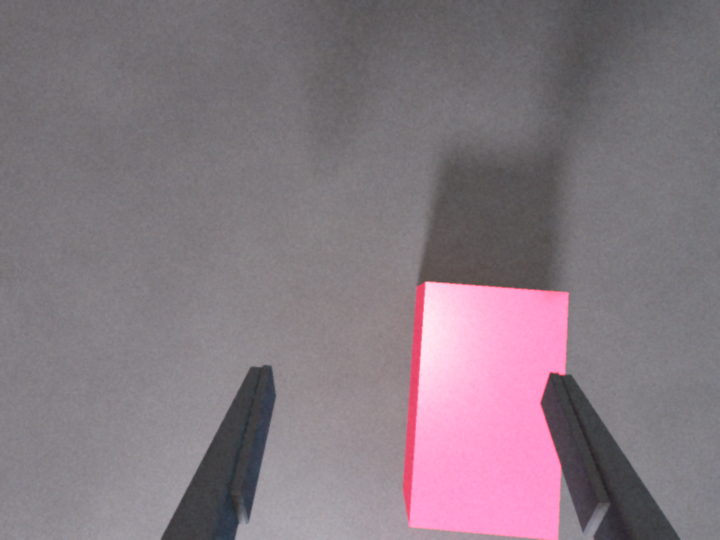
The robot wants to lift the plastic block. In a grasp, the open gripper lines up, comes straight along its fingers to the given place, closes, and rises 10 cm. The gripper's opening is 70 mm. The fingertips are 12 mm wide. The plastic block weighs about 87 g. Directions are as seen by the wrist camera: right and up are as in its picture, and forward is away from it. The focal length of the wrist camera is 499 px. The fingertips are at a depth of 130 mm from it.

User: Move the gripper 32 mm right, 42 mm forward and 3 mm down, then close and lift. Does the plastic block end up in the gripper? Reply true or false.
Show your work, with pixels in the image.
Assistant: Open fingertips: [387, 363] and [592, 368]
Their height above the table: 10 mm
Way in: clear.
The fingers overlap it by 33 mm from their tips.
Width at the pads: 43 mm
Once gripped, the pads press on it head-on.
Weight: about 87 g
Center of mass: [478, 398]
The pads can hold that.
Answer: true

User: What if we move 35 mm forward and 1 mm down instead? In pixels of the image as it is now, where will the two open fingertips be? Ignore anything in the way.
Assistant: [292, 359] and [504, 365]

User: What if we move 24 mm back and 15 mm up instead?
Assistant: [254, 333] and [586, 341]

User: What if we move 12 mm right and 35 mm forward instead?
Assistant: [328, 357] and [541, 362]

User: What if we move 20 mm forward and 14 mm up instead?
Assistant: [285, 318] and [519, 323]

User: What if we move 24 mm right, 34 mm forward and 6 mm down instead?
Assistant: [365, 374] and [579, 379]

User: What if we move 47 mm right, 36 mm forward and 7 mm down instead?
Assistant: [435, 377] and [647, 382]

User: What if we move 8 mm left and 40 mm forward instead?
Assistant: [272, 354] and [477, 359]

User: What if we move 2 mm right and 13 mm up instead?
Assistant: [280, 330] and [549, 337]
